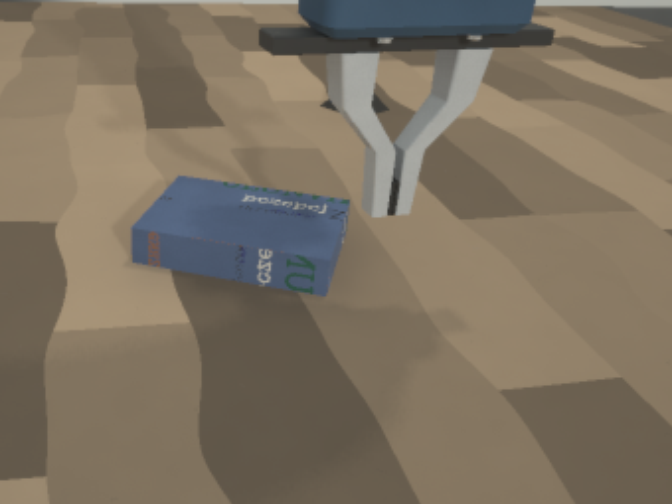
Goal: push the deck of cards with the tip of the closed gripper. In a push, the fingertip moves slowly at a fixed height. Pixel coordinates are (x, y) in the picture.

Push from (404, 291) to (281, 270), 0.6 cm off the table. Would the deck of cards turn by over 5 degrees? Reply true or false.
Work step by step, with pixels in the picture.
In the picture, it goes mostly left.
The center of mass is at (245, 230).
The push's line passes below the center of mass.
Pushing left, below the center of mass, turns it clockwise.
Answer: true
